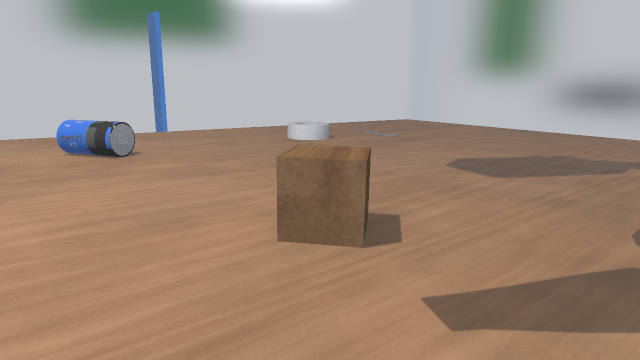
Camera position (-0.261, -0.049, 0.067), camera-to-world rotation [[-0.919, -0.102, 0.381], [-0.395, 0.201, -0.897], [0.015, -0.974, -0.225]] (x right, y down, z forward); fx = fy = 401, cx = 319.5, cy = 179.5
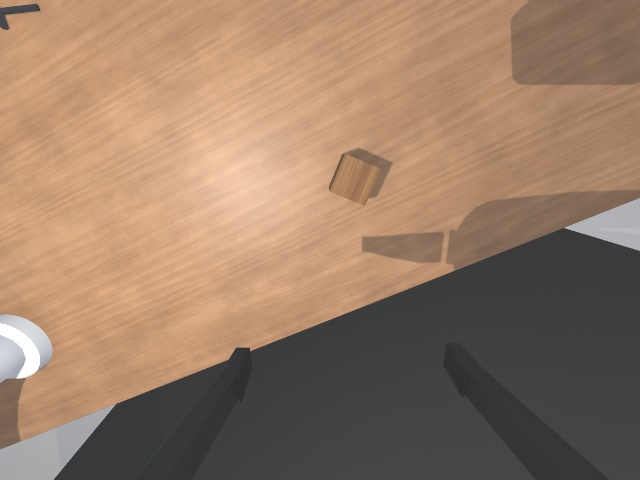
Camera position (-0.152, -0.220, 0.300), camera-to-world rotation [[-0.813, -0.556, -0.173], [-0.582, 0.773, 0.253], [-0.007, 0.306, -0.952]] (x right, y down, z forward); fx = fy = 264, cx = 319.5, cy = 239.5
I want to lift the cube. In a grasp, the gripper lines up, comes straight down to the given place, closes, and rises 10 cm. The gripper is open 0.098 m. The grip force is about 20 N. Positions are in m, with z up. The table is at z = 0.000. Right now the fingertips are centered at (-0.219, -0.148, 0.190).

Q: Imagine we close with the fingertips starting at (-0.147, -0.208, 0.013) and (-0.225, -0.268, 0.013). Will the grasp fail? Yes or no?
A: Yes
